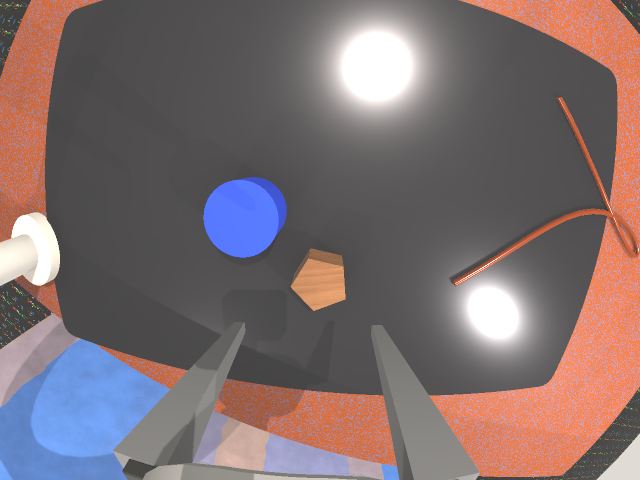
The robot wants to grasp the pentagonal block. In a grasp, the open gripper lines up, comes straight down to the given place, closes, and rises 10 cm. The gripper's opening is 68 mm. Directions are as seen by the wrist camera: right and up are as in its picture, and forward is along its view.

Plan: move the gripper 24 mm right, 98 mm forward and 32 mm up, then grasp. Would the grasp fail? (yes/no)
yes

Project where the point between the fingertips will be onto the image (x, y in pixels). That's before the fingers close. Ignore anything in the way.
(340, 257)
